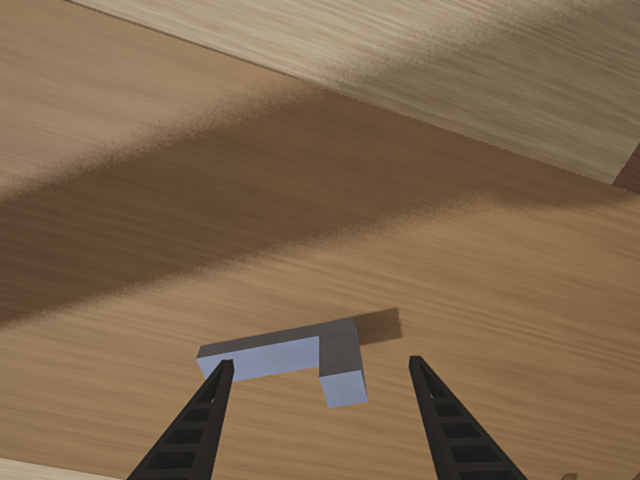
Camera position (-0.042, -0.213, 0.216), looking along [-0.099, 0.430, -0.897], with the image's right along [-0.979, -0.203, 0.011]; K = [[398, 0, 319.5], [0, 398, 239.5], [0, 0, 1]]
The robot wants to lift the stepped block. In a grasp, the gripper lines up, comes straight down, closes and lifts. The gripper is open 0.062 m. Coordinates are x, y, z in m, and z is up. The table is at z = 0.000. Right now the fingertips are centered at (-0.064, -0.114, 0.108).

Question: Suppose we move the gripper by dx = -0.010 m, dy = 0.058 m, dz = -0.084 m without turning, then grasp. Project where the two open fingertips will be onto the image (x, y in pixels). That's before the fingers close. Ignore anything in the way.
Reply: (265, 338) and (367, 336)

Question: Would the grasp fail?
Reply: Yes.

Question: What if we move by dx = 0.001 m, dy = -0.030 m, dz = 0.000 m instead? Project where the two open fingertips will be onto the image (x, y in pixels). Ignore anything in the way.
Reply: (239, 295) and (432, 291)

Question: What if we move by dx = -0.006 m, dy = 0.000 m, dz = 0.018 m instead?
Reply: (243, 409) and (440, 405)

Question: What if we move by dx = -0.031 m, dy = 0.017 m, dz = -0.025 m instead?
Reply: (310, 363) and (452, 360)
